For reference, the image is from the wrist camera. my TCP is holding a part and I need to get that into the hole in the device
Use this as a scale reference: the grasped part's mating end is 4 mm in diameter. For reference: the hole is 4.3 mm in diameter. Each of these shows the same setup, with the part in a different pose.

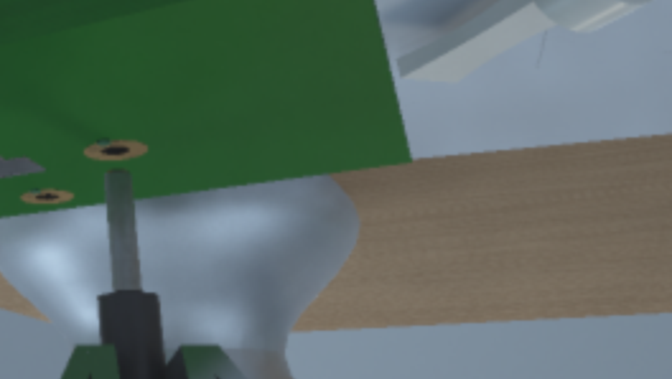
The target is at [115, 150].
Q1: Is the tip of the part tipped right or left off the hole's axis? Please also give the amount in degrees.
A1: 0°

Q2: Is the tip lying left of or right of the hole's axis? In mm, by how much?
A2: 0.0 mm

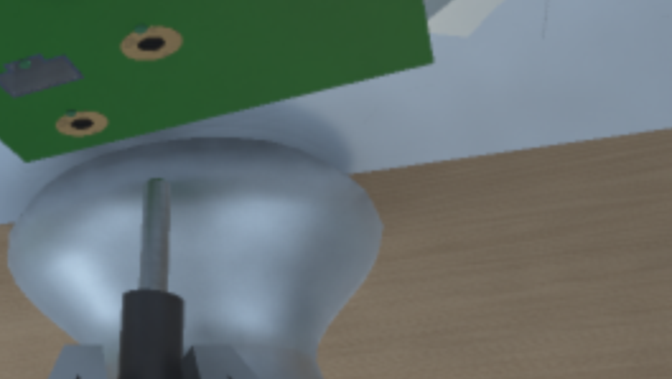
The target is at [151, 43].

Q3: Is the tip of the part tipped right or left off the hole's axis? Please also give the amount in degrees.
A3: Right, 9°

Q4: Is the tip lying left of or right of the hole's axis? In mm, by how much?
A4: Left, 2.2 mm

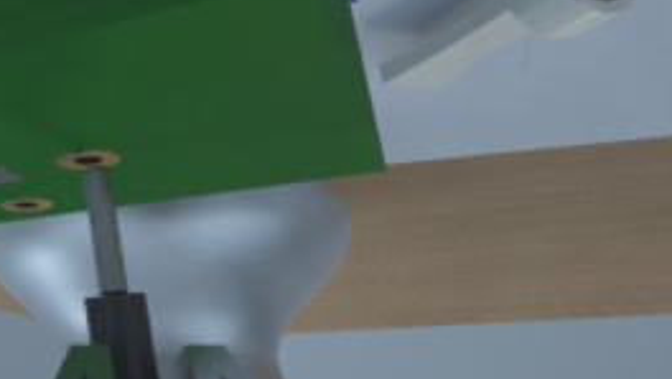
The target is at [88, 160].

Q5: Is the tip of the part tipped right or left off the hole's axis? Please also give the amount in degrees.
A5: Left, 4°

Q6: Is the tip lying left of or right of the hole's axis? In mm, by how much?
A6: Right, 0.9 mm

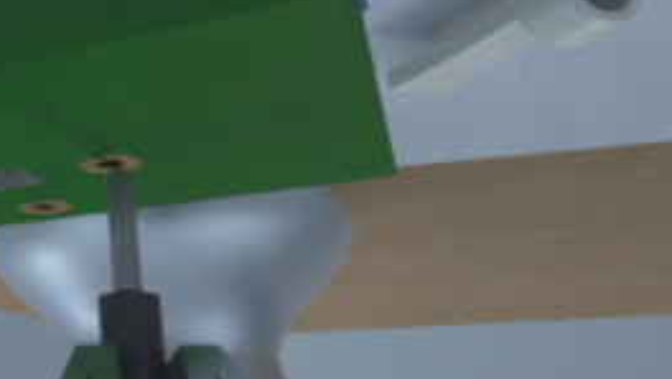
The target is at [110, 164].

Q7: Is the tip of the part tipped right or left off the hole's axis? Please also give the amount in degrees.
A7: 0°

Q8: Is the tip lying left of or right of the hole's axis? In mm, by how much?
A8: Right, 1.1 mm

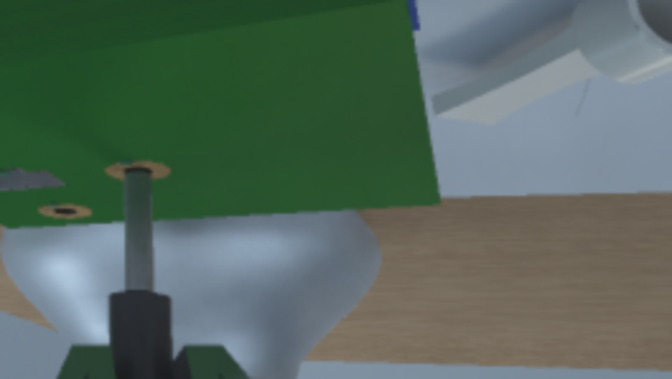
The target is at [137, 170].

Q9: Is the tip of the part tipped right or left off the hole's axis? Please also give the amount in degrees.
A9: 0°

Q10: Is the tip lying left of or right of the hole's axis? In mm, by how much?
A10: 0.0 mm

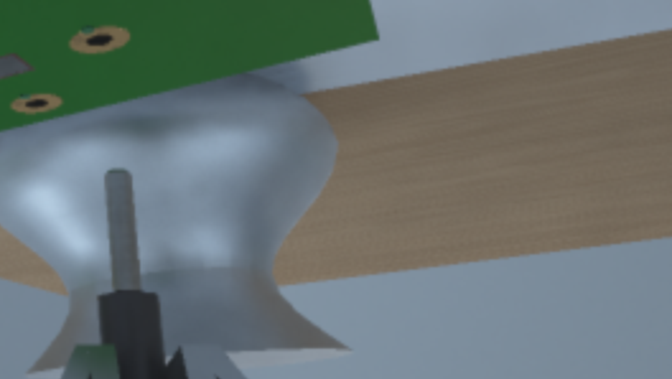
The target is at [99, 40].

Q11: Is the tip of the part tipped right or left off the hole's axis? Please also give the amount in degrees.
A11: Right, 3°

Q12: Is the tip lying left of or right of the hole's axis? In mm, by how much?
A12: Left, 0.2 mm

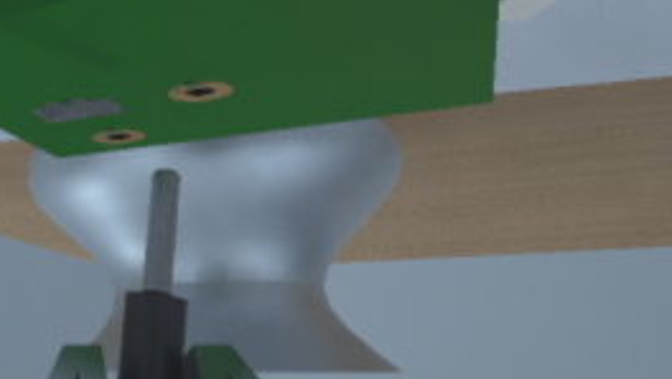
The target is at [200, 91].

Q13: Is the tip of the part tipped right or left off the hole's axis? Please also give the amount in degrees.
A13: Right, 9°

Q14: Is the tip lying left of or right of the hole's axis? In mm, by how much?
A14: Left, 5.8 mm

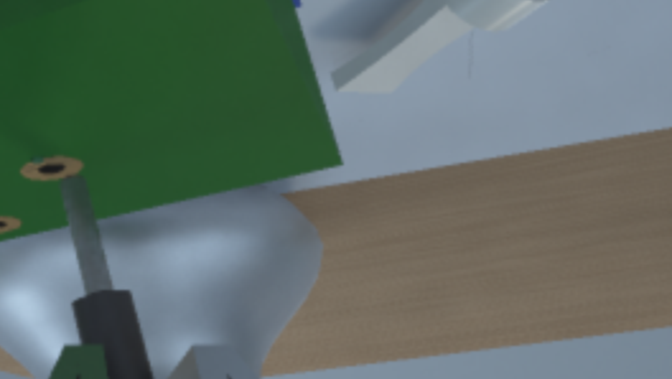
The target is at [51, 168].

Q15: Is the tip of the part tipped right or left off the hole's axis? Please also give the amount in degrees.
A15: Left, 6°

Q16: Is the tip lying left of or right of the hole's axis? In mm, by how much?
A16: Right, 2.8 mm
